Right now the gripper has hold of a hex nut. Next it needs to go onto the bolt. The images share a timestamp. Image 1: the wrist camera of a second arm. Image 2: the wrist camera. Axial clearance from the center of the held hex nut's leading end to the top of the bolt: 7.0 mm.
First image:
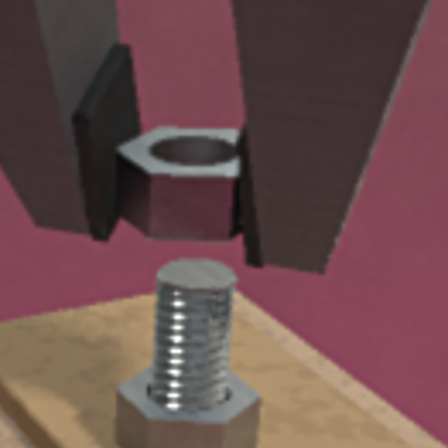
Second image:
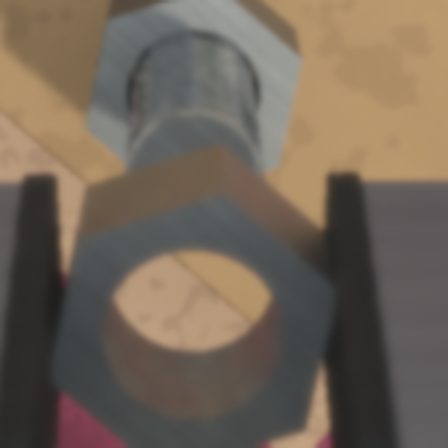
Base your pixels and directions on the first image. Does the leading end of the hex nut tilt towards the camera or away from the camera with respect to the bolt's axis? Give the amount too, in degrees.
0°
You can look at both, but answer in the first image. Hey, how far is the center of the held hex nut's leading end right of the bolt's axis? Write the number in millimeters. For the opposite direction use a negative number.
-0.9
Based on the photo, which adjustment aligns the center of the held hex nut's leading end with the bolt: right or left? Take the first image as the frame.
right
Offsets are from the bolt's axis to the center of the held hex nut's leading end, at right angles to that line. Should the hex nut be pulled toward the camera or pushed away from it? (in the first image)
pushed
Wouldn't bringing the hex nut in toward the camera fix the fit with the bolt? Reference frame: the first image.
No
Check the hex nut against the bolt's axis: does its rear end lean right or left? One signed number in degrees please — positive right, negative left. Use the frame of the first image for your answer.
0
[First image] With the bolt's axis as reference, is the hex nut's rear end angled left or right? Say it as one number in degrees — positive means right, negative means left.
0
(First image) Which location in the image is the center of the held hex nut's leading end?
(190, 217)
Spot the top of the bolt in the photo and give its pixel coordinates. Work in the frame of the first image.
(196, 273)
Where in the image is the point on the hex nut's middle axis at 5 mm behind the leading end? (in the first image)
(193, 168)
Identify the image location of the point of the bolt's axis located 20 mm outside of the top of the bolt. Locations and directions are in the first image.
(208, 80)
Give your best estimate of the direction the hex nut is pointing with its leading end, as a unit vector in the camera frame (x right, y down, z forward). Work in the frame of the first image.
[0.04, 0.87, 0.49]
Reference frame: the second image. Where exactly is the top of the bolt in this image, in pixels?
(194, 176)
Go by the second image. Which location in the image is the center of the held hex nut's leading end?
(192, 273)
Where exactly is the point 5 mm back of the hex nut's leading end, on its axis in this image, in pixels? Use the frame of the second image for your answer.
(192, 318)
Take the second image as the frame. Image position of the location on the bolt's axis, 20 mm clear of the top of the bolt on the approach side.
(196, 351)
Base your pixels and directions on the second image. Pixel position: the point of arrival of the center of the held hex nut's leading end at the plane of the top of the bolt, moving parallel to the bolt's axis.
(191, 217)
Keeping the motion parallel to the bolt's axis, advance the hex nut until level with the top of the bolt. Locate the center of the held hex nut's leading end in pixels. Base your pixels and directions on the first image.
(186, 282)
